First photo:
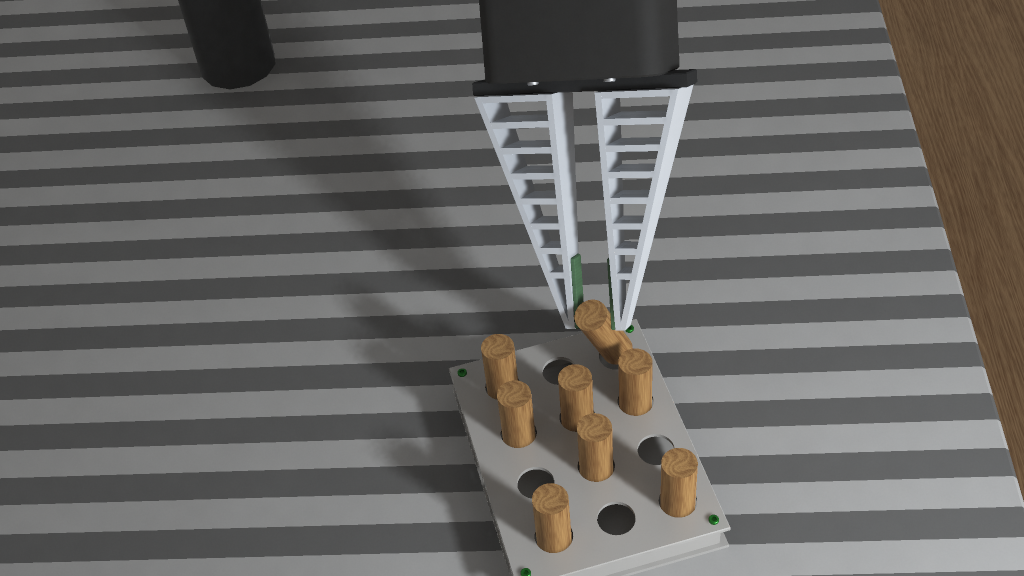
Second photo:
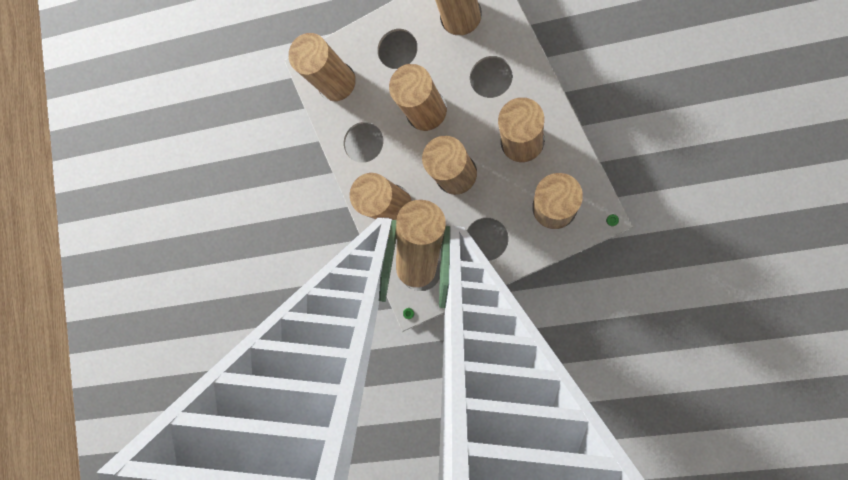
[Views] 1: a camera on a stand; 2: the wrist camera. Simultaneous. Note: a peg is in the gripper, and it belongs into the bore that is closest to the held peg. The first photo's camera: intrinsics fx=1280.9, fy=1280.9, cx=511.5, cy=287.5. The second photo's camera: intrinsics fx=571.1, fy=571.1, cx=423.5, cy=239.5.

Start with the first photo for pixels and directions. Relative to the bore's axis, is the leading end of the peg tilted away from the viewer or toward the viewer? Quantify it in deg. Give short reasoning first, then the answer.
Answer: Leading end at [617, 349]
30 mm back along its center line: [599, 326]
If it were straight, that would be at [616, 308]
The difference has a component of 14.5 px toward the viewer
At about 1.7 px/mm, that's 14.5 / 1.7 = 8.5 mm
Its rear end leans asin(8.5 / 30) = 16° that way, so its leading end points away from the viewer
Final answer: away, 16 deg

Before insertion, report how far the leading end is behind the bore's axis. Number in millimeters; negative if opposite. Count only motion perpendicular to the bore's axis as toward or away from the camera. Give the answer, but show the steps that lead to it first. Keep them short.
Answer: Leading end at [617, 349], bore at [616, 355]
Gap along the axis ≈ 5.5 mm
Pushed straight in, it lands at [617, 356]
Its miss has a component of 0.9 px toward the viewer
Scale that way ≈ 1.66 px/mm
Offset = 0.9 / 1.66 = 0.5 mm
Final answer: -0.5

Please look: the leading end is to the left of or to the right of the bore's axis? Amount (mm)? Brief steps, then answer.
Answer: Leading end at [617, 349], bore at [616, 355]
Gap along the axis ≈ 5.5 mm
Pushed straight in, it lands at [617, 356]
Its miss has a component of 1.1 px to the right
Scale that way ≈ 2.11 px/mm
Offset = 1.1 / 2.11 = 0.5 mm
Final answer: right, 0.5 mm

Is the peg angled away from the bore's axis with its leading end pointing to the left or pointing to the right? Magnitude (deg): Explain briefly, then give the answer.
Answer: Leading end at [617, 349]
30 mm back along its center line: [599, 326]
If it were straight, that would be at [616, 308]
The difference has a component of 17.3 px to the left
At about 2.22 px/mm, that's 17.3 / 2.22 = 7.8 mm
Its rear end leans asin(7.8 / 30) = 15° that way, so its leading end points to the right
Final answer: right, 15 deg
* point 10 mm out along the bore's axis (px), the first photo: [615, 342]
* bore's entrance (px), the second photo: [420, 269]
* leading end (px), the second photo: [416, 268]
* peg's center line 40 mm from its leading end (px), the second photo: [420, 226]
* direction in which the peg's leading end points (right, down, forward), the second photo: [-0.05, 0.37, 0.93]
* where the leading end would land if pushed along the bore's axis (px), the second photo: [418, 268]

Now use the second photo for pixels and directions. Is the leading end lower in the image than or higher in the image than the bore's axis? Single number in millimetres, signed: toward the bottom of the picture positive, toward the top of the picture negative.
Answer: -0.5

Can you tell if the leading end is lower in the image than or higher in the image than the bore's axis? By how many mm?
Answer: higher, 0.5 mm

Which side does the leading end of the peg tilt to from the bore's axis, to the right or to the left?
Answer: left

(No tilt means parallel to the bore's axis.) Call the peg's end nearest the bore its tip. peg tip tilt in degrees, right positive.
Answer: -13

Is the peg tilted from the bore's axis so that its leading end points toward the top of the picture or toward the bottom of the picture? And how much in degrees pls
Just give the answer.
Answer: down, 18 deg
